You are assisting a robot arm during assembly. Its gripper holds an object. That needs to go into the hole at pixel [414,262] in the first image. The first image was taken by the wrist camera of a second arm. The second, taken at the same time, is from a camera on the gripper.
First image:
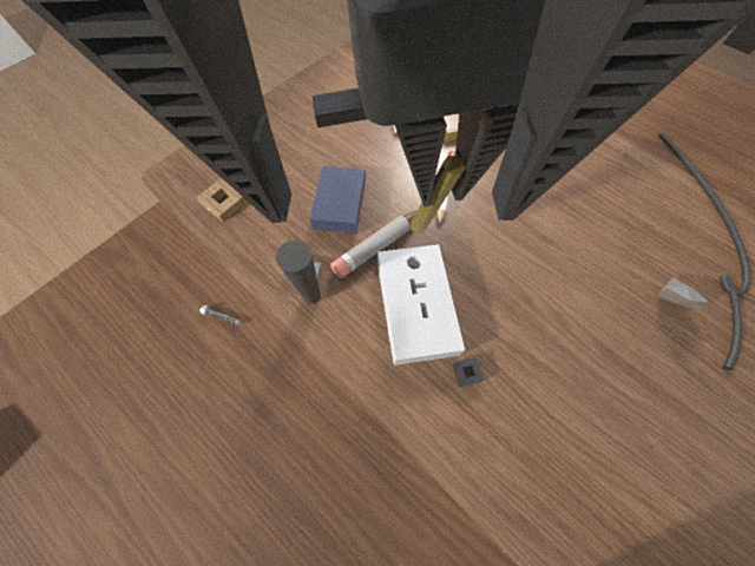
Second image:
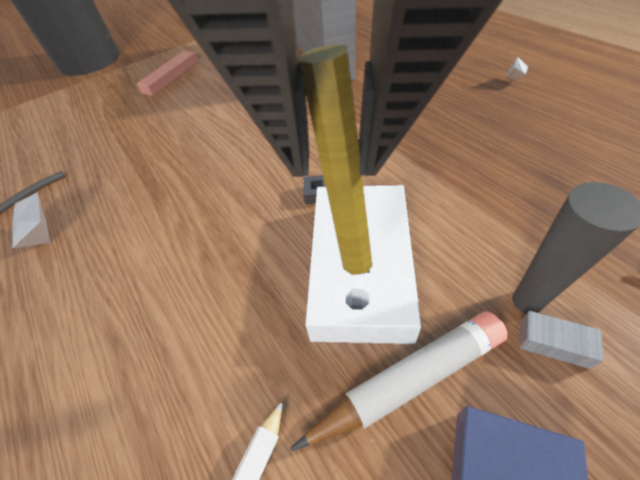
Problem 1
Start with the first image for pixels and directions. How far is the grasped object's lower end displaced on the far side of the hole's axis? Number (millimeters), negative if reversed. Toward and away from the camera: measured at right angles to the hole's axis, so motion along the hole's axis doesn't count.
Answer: 7.0
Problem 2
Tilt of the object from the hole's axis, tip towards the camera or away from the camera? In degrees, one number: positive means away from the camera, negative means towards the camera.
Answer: 5
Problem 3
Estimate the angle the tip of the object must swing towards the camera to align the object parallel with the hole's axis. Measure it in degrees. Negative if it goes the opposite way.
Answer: 5
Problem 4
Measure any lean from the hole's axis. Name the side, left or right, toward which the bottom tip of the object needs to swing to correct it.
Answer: right
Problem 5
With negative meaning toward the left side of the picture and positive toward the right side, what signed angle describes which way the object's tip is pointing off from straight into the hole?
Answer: -9°
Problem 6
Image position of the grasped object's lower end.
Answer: (418, 226)
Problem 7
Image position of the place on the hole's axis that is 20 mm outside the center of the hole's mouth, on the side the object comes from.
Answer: (417, 250)
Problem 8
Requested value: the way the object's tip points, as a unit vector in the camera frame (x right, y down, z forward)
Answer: [-0.14, 0.27, 0.95]
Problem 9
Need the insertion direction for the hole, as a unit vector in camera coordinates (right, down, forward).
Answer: [-0.01, 0.40, 0.92]
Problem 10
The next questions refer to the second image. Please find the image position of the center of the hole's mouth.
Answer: (357, 298)
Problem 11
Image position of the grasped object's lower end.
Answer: (357, 263)
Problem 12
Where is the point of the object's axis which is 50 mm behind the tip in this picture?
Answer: (338, 144)
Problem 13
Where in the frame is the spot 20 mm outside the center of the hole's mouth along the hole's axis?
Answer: (356, 276)
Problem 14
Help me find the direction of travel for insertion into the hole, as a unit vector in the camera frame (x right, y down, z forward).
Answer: [0.09, 0.61, 0.79]
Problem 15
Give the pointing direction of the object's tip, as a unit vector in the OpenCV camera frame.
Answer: [0.18, 0.71, 0.68]
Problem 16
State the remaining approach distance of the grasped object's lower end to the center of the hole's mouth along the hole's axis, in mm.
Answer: 42.0 mm
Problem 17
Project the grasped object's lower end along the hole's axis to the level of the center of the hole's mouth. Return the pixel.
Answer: (357, 312)
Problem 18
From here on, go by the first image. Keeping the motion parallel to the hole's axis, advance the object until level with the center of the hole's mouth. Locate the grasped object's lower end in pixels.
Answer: (412, 254)
